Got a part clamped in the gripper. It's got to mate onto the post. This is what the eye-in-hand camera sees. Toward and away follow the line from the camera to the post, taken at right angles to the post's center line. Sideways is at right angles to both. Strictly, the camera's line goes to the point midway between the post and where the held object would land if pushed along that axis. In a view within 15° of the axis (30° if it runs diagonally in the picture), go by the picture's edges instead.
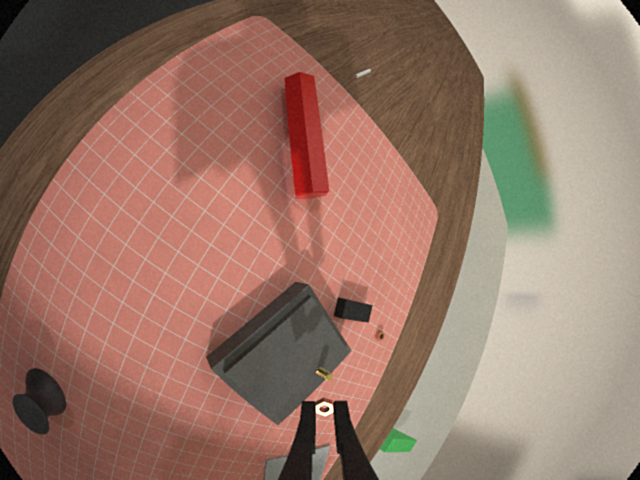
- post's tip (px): (330, 377)
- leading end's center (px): (324, 403)
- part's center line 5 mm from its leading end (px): (324, 408)
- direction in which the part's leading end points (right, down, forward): [-0.02, 0.00, 1.00]
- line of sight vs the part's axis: 38°
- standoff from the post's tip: 19 mm
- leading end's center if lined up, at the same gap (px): (348, 388)
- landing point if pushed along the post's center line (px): (306, 390)
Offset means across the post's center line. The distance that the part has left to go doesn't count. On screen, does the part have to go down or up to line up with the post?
Up
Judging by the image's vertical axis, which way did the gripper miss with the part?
Down
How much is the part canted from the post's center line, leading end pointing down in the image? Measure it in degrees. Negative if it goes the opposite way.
-26
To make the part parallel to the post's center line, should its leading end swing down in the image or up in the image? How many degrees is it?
down, 26°
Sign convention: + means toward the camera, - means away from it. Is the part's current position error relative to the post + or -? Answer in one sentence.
The error is +.
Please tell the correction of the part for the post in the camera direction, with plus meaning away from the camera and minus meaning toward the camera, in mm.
+10 mm
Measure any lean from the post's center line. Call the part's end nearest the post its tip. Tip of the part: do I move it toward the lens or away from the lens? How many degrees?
Toward the lens, 24°
